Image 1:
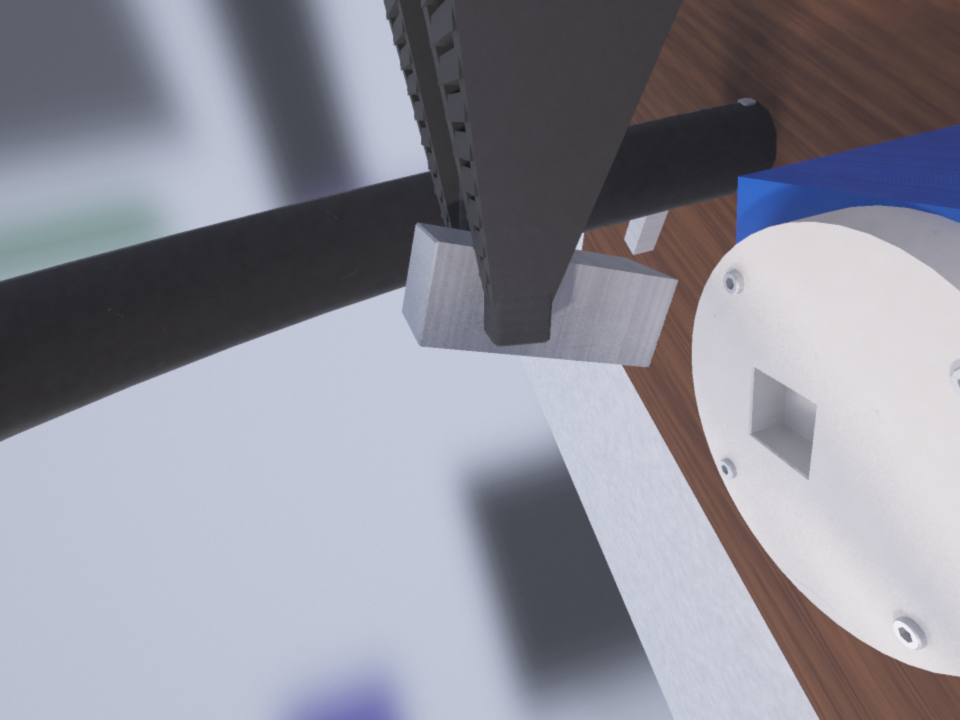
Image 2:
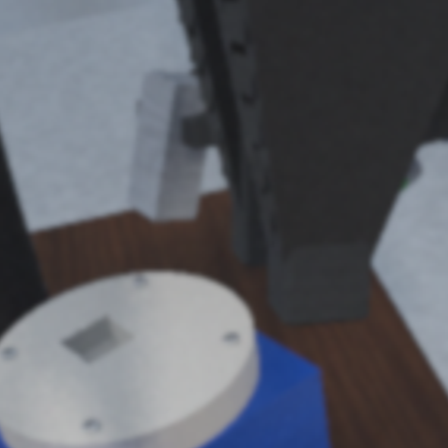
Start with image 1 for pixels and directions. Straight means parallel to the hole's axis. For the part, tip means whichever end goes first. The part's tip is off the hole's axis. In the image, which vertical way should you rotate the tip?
Up
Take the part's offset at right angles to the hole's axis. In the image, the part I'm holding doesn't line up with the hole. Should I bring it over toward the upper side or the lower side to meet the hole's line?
lower
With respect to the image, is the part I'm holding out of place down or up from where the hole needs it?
up
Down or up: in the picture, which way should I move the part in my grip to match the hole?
down
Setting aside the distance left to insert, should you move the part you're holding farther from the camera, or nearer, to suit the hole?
Farther
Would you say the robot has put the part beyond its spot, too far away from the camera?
No
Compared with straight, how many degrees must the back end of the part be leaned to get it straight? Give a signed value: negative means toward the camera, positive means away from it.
+16.0°
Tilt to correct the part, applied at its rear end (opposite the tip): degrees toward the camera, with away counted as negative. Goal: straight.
-16.0°
